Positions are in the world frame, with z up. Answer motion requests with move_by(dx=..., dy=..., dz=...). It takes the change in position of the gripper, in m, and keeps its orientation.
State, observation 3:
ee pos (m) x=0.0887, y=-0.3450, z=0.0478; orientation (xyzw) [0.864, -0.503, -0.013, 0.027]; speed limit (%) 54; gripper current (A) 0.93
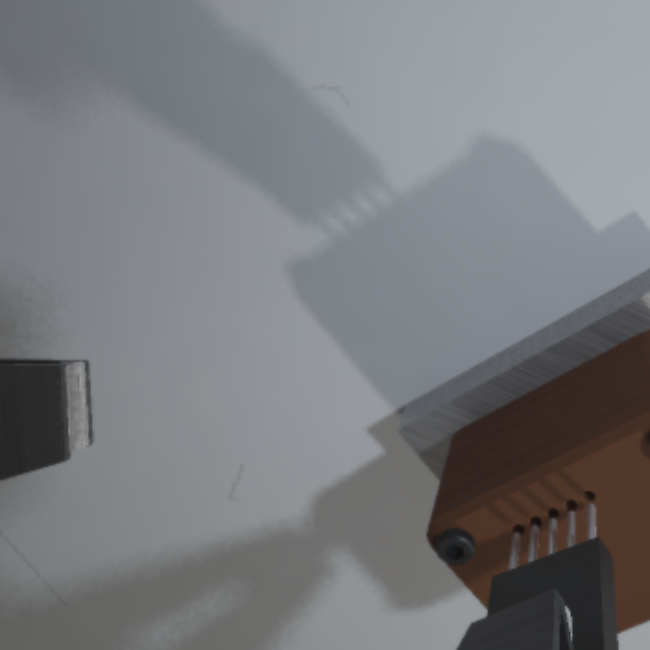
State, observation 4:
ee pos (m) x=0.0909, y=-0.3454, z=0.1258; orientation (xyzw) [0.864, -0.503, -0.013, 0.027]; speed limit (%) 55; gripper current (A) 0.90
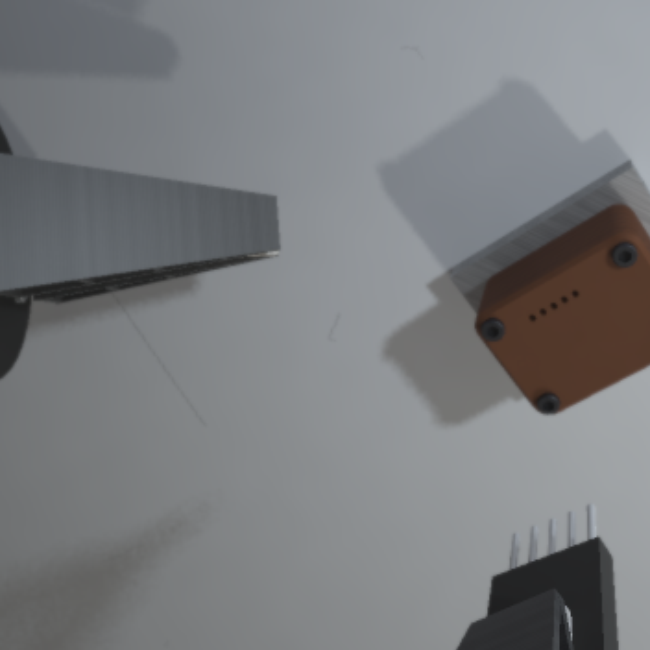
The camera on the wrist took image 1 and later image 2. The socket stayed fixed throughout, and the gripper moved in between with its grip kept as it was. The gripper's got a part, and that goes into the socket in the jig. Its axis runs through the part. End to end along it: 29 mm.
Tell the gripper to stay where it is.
move_by(dx=0.0000, dy=0.0000, dz=0.0000)
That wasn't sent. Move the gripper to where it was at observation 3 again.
move_by(dx=-0.0022, dy=0.0004, dz=-0.0780)
